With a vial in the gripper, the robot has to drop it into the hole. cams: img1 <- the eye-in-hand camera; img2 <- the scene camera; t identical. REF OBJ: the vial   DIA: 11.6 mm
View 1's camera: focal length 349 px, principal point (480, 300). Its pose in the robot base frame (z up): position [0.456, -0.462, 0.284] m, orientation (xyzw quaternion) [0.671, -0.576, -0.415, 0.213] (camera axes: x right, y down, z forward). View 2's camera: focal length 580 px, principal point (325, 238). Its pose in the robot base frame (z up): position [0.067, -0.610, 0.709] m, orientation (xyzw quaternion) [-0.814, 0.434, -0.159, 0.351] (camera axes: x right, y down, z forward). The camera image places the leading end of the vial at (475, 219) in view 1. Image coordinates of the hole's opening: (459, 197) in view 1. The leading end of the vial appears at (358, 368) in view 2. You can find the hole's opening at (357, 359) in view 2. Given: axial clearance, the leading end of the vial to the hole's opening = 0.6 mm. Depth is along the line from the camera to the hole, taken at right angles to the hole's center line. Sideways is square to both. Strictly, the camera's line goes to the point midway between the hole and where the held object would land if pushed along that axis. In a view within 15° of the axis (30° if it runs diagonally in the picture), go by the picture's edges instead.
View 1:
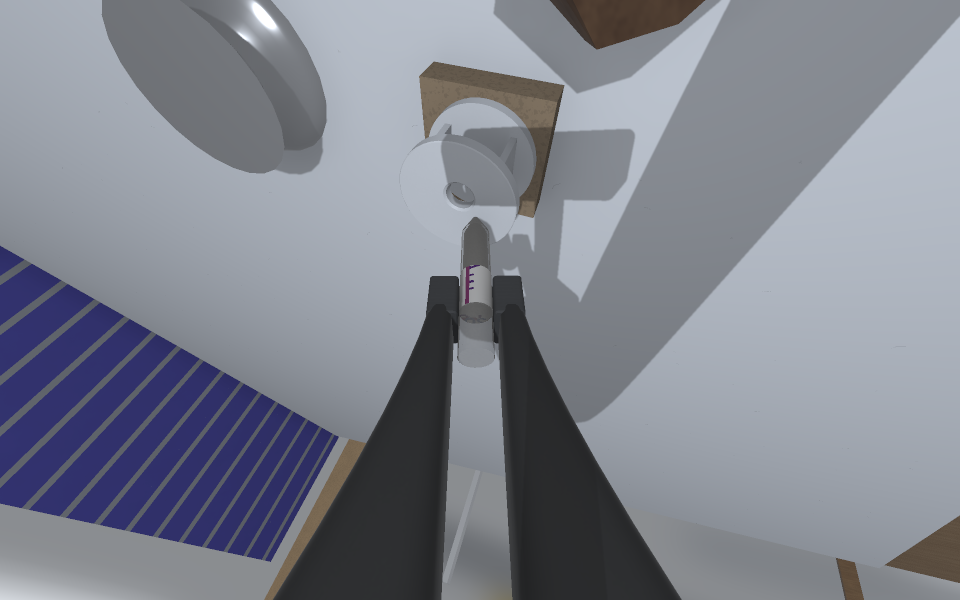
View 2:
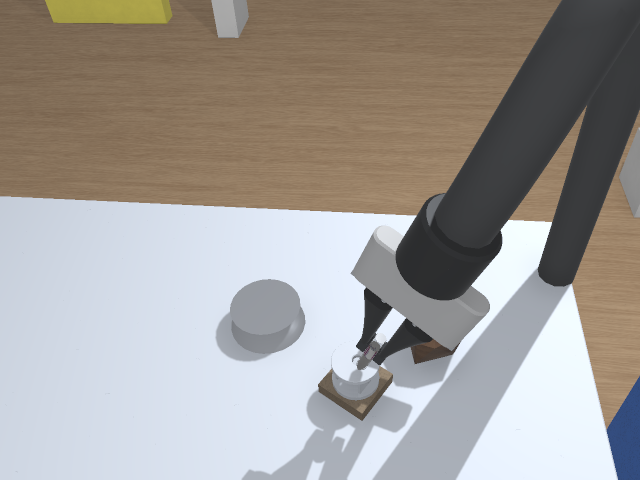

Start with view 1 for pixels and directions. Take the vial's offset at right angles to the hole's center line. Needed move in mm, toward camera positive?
5.8 mm
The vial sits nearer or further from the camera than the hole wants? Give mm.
Further, 5.8 mm.
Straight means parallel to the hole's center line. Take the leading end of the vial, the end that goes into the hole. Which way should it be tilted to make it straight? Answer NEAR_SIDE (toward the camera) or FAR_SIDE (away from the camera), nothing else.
NEAR_SIDE
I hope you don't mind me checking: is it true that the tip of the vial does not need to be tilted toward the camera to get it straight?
No
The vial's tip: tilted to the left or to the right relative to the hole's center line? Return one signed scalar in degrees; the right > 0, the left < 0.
-15
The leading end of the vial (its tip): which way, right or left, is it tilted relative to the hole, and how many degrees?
Left, 15°
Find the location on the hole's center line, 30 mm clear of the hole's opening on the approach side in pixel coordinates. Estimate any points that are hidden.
(431, 245)
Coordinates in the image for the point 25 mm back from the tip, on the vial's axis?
(475, 257)
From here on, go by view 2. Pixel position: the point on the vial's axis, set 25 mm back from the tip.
(366, 358)
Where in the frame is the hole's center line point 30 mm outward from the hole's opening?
(357, 343)
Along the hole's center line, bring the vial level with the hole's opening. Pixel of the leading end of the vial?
(358, 369)
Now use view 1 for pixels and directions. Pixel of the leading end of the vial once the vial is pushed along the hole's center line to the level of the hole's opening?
(475, 218)
